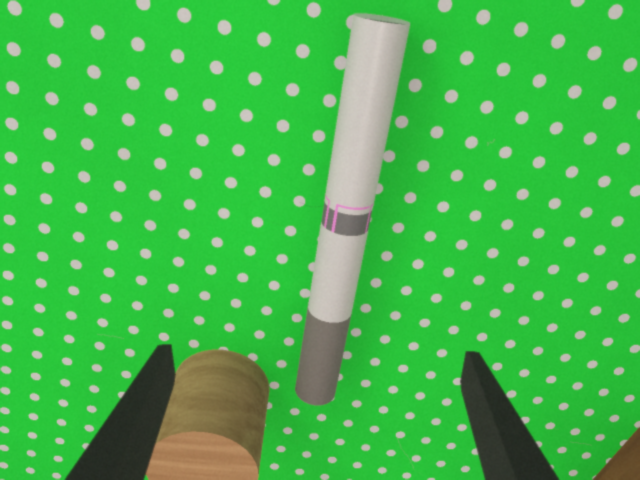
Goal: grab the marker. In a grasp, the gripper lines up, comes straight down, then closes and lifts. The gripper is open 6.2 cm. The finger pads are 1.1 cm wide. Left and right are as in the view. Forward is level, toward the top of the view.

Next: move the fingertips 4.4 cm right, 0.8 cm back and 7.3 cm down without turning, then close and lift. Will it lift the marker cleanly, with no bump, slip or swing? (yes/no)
no

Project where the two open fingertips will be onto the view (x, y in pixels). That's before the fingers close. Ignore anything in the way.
(359, 234) and (544, 238)
